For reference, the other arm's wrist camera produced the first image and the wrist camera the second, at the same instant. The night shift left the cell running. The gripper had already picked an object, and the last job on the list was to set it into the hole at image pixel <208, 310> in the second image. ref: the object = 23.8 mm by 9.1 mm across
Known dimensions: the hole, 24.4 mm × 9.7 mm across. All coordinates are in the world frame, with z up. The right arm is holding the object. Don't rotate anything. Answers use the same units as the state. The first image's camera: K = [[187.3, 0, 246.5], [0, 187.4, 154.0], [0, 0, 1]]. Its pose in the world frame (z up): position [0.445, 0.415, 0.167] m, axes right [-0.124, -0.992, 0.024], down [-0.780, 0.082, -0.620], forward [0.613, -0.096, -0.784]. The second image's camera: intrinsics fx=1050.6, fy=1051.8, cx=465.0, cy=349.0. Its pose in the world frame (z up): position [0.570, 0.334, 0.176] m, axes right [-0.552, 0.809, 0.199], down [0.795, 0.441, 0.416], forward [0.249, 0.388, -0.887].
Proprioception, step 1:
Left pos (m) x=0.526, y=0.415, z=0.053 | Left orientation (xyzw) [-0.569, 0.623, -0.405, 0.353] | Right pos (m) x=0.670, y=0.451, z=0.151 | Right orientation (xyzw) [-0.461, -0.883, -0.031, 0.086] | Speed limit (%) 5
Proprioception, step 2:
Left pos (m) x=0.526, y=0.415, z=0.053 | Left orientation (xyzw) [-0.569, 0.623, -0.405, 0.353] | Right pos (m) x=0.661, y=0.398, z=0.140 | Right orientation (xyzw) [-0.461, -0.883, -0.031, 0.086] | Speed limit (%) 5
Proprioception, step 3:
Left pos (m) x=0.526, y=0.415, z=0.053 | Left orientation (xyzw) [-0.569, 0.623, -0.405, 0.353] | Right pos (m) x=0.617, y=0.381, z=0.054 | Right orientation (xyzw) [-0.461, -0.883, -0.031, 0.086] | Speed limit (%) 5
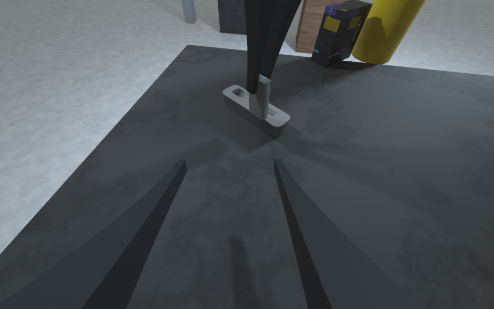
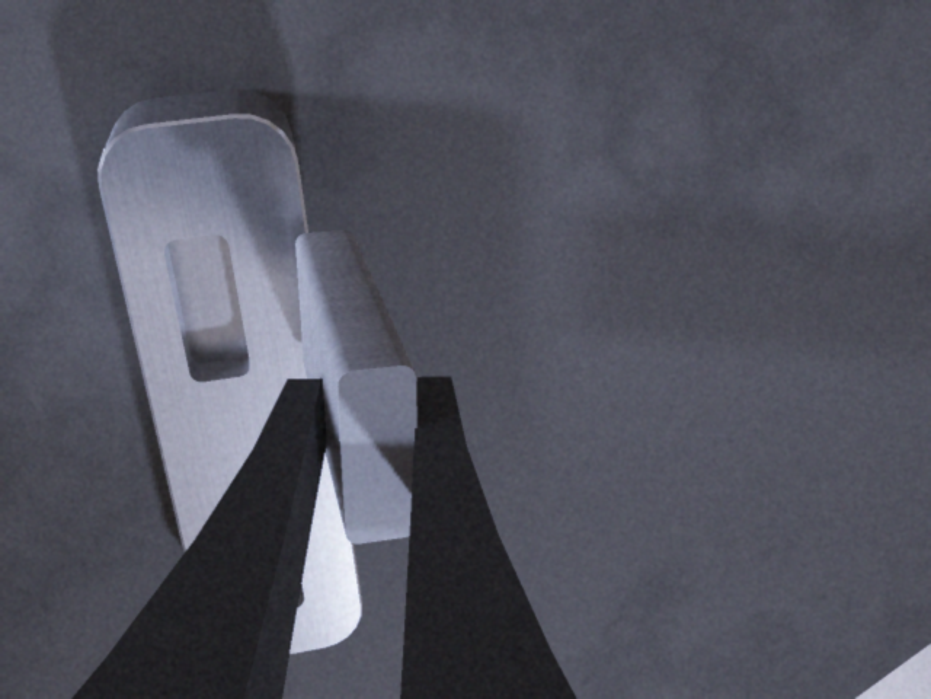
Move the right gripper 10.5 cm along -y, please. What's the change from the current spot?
x=0.000, y=-0.105, z=0.000

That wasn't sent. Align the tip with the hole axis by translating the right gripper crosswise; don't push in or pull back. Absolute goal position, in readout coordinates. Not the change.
x=0.629, y=0.366, z=0.054

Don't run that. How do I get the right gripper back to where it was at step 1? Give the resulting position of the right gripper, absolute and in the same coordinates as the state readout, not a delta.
x=0.670, y=0.451, z=0.151
